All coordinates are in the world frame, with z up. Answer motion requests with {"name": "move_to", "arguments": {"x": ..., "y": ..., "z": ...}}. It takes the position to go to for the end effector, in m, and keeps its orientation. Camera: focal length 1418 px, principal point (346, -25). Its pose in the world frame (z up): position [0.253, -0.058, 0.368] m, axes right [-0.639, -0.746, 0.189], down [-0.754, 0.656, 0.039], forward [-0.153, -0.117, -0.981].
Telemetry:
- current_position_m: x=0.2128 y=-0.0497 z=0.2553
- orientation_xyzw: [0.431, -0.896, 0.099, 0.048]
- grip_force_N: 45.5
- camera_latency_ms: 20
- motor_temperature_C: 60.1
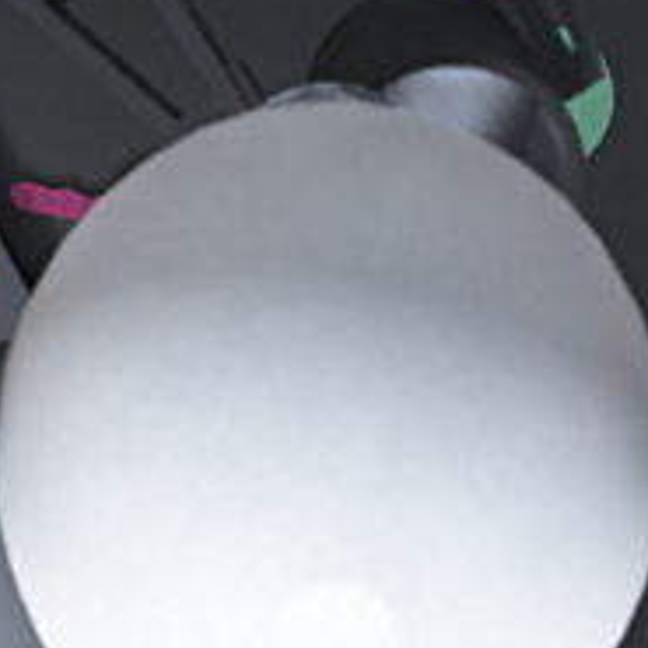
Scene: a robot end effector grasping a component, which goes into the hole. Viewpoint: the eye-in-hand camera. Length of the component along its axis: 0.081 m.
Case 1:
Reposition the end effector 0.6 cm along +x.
{"name": "move_to", "arguments": {"x": 0.2188, "y": -0.0497, "z": 0.2553}}

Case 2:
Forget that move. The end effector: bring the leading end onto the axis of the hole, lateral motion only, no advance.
{"name": "move_to", "arguments": {"x": 0.2040, "y": -0.0606, "z": 0.2578}}
